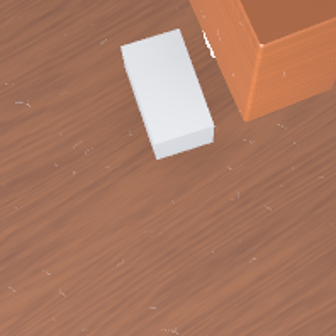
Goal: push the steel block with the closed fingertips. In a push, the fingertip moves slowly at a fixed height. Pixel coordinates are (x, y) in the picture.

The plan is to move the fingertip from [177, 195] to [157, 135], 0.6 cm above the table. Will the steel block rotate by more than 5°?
Yes
